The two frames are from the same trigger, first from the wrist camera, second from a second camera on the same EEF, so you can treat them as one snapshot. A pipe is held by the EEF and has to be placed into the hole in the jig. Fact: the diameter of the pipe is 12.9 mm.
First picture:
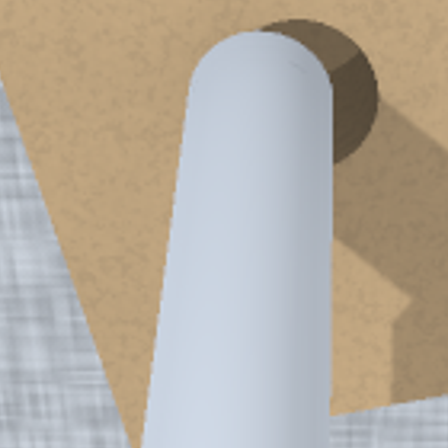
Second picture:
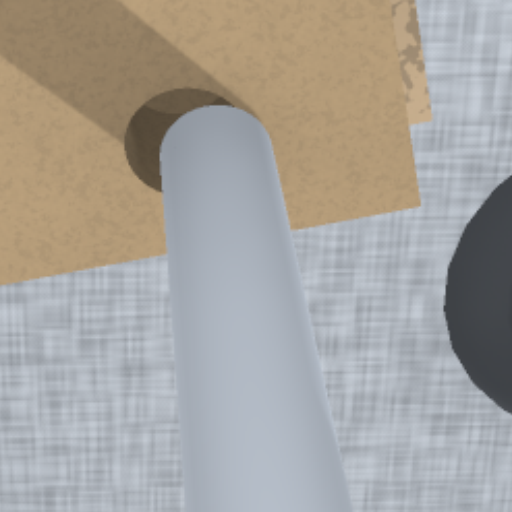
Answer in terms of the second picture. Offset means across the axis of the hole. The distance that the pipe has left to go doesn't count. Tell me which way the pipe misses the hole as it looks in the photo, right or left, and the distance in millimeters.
Right, 3 millimeters
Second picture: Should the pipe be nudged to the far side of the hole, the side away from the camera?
No
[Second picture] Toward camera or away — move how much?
1 mm toward the camera.
